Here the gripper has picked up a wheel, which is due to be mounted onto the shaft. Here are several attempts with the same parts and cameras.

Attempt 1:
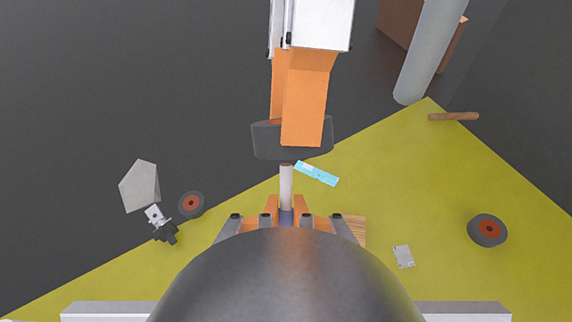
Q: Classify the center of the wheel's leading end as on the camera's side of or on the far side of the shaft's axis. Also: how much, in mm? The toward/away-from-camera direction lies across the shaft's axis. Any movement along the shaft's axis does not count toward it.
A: camera's side, 4.1 mm
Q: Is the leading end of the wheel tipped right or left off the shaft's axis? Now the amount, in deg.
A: right, 6 degrees
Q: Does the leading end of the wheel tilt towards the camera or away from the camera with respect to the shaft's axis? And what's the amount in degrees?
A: towards, 1 degree

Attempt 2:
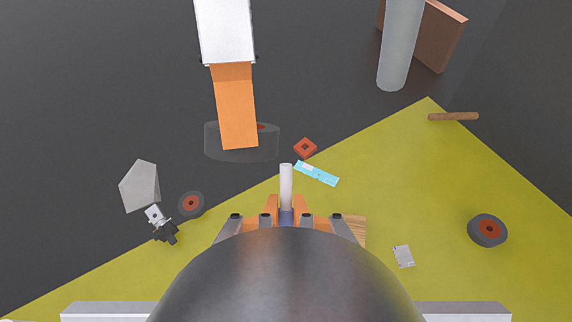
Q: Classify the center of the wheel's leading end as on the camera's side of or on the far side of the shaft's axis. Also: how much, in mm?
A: far side, 13.8 mm
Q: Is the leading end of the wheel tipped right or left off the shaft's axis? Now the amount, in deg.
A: left, 5 degrees
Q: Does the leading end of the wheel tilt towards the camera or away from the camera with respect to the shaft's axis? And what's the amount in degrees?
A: away, 1 degree

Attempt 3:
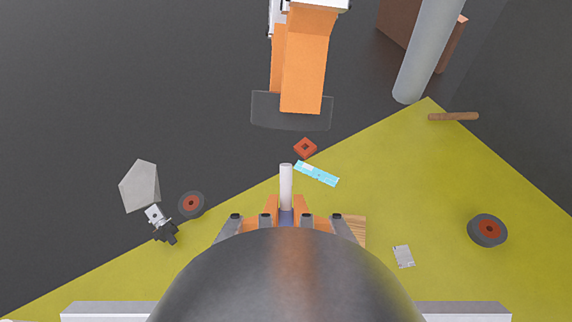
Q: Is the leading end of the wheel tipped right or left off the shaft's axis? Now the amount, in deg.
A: left, 5 degrees
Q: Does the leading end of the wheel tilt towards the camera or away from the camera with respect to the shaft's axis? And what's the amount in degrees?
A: 0 degrees

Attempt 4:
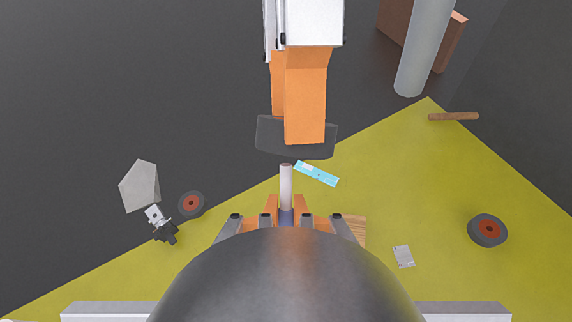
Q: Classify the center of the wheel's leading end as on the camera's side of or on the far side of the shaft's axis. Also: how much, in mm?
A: camera's side, 2.5 mm
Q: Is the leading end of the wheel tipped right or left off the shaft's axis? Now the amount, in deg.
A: left, 7 degrees
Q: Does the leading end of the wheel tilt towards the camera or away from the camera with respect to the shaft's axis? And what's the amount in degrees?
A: towards, 3 degrees

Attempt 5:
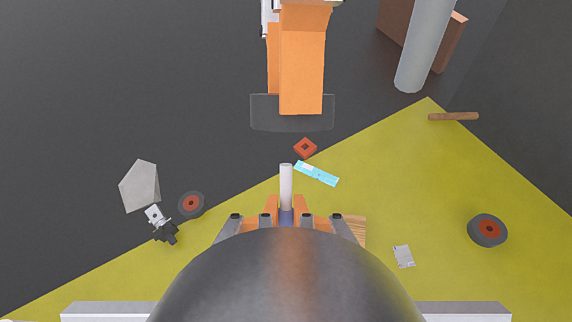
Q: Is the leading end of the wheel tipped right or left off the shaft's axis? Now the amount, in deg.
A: 0 degrees
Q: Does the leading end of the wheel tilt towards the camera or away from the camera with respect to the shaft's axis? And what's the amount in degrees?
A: 0 degrees

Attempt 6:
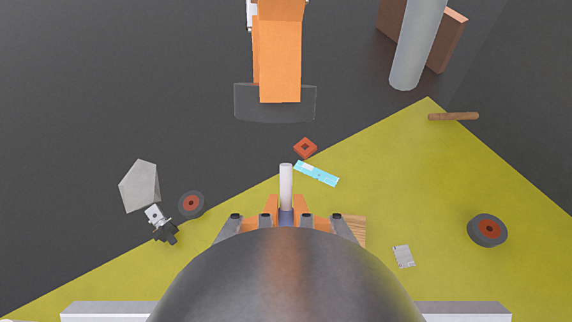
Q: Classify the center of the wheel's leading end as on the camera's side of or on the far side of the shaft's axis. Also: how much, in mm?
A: far side, 0.3 mm
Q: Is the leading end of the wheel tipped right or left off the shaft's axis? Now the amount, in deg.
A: left, 2 degrees
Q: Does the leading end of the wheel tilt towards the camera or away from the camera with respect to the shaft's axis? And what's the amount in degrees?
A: away, 2 degrees

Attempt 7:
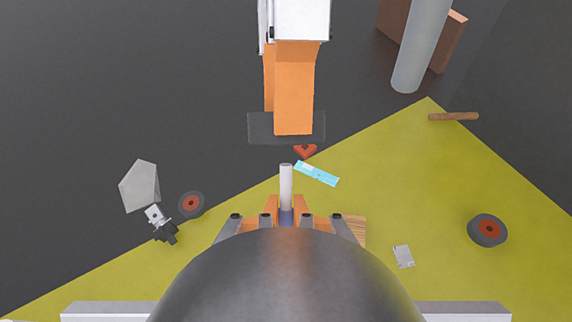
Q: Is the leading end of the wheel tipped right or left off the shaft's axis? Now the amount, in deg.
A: right, 1 degree
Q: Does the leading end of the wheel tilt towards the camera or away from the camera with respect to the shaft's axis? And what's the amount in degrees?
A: towards, 7 degrees
